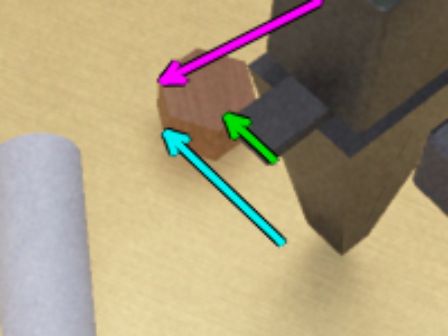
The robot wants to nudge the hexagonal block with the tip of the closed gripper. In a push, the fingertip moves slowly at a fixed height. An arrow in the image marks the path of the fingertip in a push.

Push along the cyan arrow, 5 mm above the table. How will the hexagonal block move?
It slides, and turns clockwise by about 50° (seen from above).
